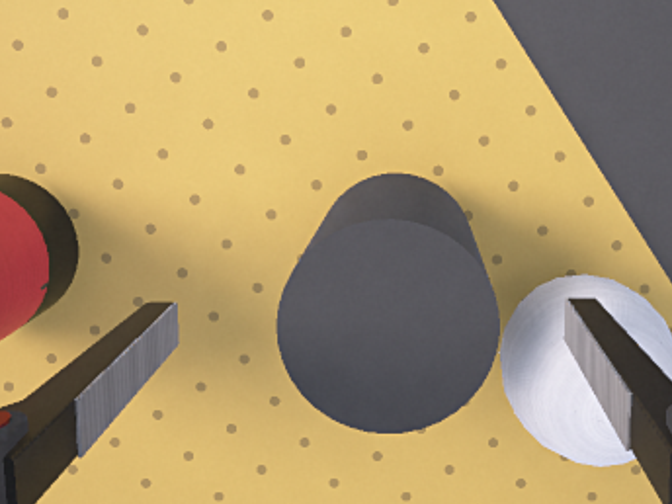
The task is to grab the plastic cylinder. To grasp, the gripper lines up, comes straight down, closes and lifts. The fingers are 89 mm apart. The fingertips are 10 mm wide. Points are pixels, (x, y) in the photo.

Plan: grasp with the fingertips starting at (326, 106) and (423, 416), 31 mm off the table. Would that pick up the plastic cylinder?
Yes
